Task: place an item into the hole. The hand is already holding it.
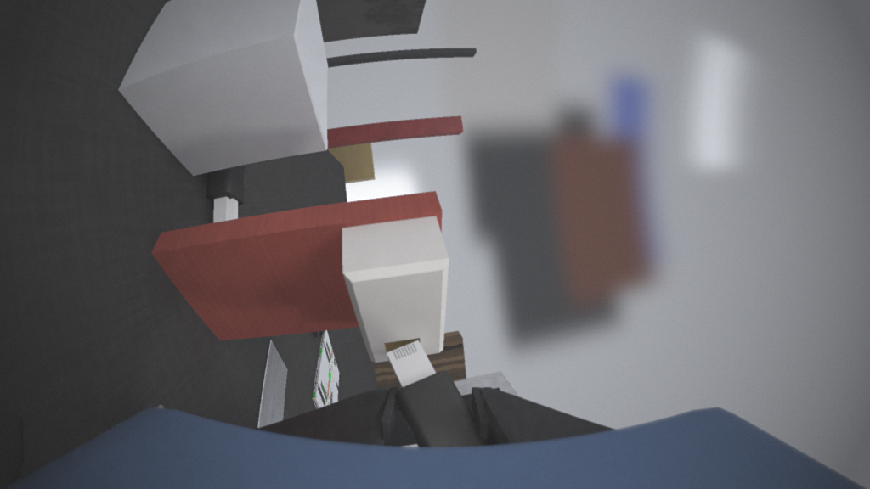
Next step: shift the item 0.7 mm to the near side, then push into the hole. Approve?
Not yet. Tilt the item's tail end 15° left, pivoting on its tip. Then make that move, and slide it straight in.
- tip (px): [403, 350]
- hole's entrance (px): [402, 345]
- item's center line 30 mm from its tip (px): [442, 426]
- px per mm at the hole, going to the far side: 1.4
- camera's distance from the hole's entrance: 12.0 cm
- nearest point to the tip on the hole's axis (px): [403, 349]
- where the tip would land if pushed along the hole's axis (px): [402, 346]
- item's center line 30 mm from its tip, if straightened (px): [418, 434]
